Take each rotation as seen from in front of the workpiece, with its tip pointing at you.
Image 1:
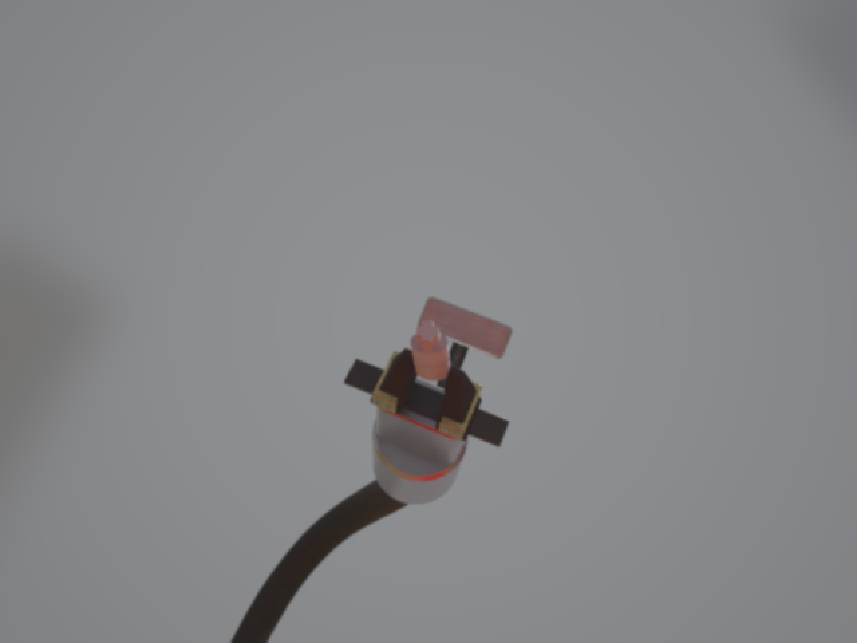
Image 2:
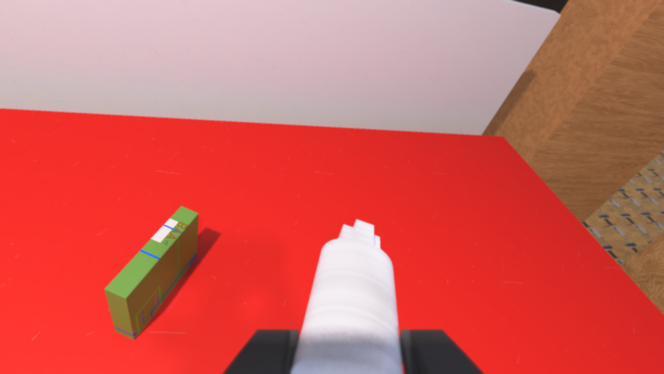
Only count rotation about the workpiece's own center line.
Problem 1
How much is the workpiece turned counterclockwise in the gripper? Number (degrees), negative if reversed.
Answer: 19

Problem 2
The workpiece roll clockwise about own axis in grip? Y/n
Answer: No

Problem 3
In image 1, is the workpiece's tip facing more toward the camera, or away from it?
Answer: Toward
